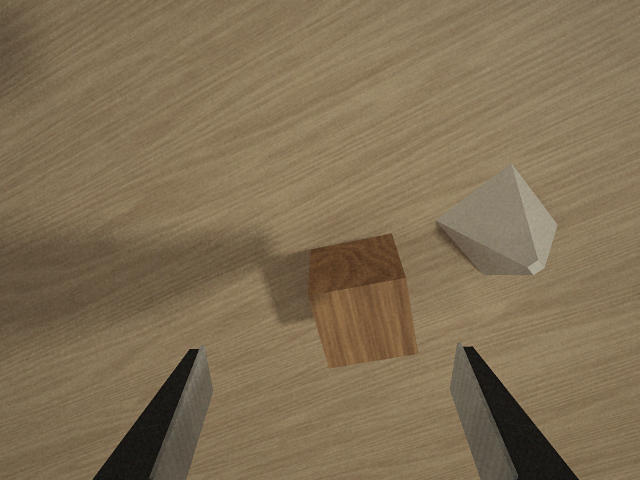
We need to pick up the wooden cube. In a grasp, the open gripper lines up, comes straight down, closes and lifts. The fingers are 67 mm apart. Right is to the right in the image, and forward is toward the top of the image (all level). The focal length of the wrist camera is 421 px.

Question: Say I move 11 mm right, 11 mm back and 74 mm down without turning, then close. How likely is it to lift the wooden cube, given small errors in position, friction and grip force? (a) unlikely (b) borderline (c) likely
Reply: c

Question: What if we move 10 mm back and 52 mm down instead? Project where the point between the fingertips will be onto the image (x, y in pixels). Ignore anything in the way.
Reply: (328, 291)

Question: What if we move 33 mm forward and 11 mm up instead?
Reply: (332, 289)

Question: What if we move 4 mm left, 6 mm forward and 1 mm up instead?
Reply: (317, 354)

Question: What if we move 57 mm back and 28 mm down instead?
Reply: (328, 425)
